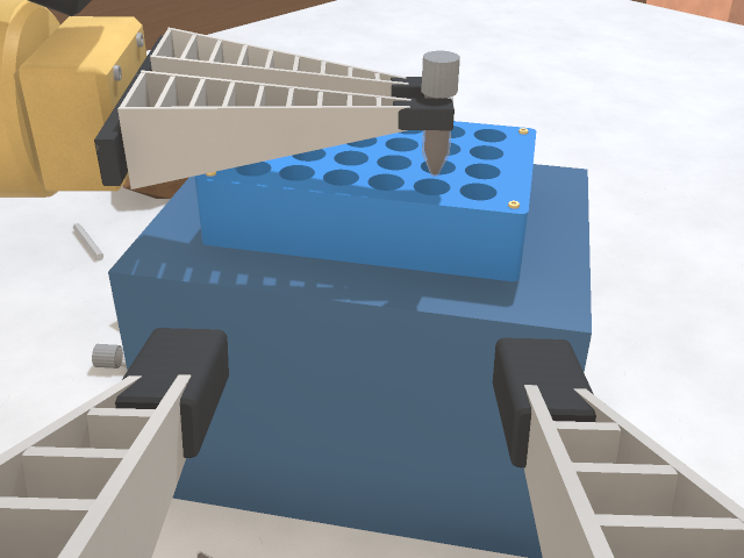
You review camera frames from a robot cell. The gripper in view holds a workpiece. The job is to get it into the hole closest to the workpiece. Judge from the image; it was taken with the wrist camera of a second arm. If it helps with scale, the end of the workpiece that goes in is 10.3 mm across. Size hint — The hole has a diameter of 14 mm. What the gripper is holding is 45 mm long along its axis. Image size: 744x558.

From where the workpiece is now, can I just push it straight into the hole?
Yes. It's lined up and straight, so slide it straight in.
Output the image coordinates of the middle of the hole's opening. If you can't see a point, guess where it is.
(431, 186)
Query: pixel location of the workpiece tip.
(434, 175)
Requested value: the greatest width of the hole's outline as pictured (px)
37
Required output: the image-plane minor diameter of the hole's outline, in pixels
17
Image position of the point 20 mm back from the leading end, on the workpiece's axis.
(437, 125)
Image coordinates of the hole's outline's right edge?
(450, 187)
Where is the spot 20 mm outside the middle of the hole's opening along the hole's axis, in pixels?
(434, 138)
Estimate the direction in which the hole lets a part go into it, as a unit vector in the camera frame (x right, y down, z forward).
[-0.02, 0.83, 0.56]
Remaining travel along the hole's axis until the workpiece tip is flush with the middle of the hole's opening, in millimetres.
6 mm
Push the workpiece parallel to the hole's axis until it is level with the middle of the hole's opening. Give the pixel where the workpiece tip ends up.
(433, 188)
